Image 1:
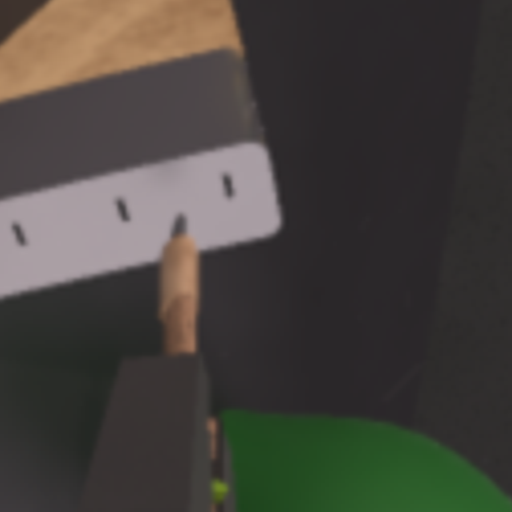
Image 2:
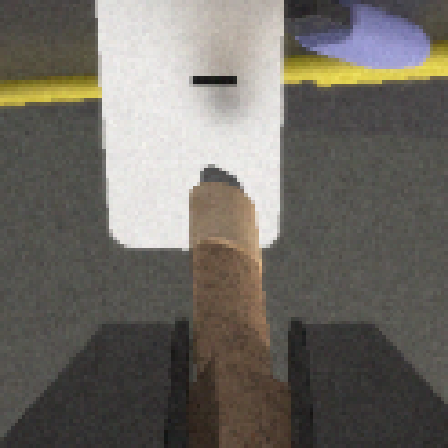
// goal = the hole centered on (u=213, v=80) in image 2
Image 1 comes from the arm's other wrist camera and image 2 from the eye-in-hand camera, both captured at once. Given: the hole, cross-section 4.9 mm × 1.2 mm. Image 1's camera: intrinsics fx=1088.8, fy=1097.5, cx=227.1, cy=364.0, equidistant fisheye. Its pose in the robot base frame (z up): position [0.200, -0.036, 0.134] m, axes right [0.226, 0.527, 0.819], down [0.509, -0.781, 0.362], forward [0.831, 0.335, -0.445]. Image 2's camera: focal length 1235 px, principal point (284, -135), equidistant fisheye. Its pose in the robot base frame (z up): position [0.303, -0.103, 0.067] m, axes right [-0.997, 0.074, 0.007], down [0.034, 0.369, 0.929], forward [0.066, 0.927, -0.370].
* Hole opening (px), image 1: (122, 210)
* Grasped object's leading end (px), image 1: (177, 219)
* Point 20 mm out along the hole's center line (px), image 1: (133, 309)
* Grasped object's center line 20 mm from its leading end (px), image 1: (179, 321)
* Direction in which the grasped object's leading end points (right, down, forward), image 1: [-0.04, -0.77, 0.64]
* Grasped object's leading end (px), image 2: (220, 171)
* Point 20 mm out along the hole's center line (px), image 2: (209, 186)
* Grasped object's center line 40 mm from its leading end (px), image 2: (236, 409)
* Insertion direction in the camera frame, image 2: [-0.03, -0.34, 0.94]
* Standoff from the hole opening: 5 mm
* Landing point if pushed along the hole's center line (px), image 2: (221, 143)
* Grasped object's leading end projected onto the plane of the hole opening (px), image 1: (173, 193)
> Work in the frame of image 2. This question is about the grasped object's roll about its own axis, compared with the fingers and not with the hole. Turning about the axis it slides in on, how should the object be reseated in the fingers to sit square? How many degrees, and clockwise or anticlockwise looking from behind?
29 degrees anticlockwise
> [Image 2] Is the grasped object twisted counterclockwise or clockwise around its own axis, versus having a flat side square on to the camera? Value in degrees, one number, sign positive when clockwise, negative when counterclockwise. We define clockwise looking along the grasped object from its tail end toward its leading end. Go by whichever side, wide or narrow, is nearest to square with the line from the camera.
+32
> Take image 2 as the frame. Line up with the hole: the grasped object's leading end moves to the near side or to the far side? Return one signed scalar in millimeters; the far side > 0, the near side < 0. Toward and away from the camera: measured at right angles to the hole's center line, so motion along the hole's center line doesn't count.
-8
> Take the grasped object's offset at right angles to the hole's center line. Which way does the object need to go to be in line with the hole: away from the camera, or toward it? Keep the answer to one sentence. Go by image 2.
It needs to go toward the camera.
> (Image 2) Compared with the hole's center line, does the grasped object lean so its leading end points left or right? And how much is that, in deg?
Left, 2°
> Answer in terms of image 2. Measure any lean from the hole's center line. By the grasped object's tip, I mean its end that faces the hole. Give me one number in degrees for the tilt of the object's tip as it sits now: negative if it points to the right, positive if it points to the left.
+2°
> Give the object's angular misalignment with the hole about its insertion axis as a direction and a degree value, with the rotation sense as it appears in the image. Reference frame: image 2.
clockwise 30 deg
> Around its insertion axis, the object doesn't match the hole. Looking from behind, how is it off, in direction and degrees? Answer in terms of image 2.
Clockwise by 30°
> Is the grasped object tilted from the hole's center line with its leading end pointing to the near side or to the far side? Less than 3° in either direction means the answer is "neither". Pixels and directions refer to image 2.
Far side
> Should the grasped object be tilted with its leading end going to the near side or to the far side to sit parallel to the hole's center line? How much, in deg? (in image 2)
Near side, 5°
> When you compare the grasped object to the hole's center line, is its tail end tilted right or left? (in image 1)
Left
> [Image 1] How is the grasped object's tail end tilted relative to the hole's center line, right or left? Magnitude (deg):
Left, 5°
